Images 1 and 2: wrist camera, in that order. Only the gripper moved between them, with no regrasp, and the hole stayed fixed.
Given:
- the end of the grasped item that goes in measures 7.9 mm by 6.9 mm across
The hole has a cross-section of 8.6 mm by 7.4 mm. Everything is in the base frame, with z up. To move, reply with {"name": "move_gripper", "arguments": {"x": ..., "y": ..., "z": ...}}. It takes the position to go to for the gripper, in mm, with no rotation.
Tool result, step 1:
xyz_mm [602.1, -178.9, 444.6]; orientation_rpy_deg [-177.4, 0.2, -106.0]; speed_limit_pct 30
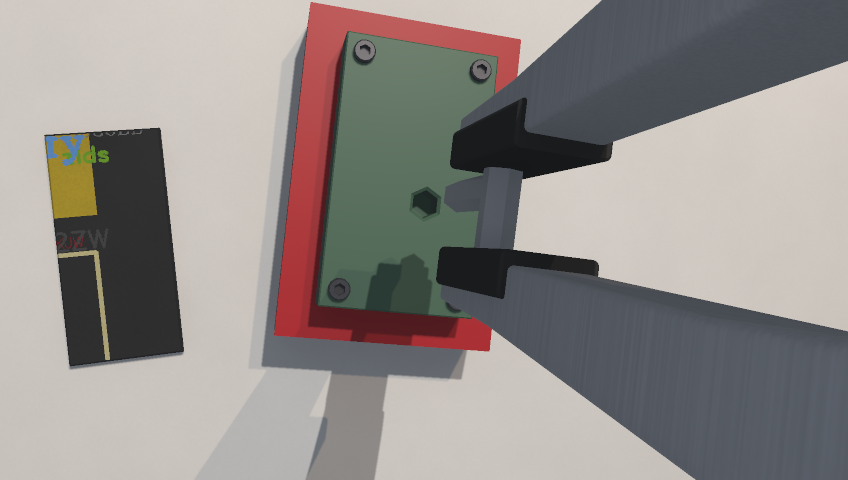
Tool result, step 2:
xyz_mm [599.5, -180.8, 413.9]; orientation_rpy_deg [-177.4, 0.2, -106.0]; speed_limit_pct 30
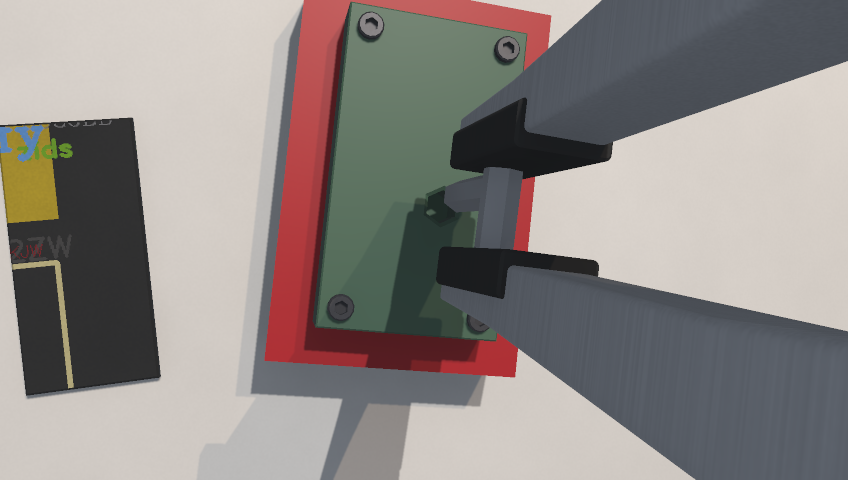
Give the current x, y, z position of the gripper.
[599.5, -180.8, 413.9]
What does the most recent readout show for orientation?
[-177.4, 0.2, -106.0]
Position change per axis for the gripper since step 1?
[-2.6, -1.9, -30.7]
